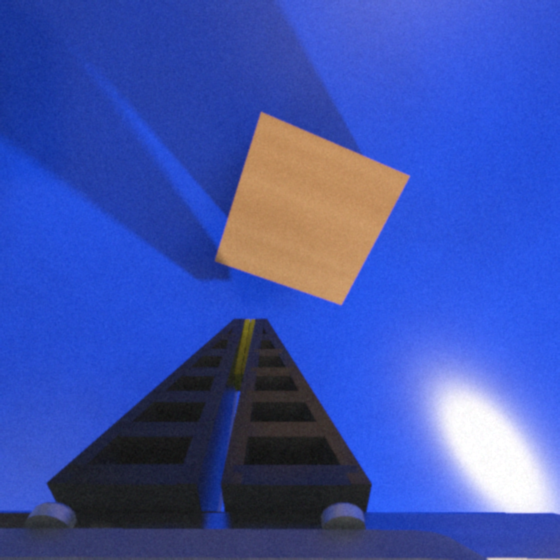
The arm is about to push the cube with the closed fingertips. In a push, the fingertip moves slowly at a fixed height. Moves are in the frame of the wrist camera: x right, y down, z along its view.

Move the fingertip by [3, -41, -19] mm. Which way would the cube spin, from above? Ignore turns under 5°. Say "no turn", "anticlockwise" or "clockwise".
clockwise
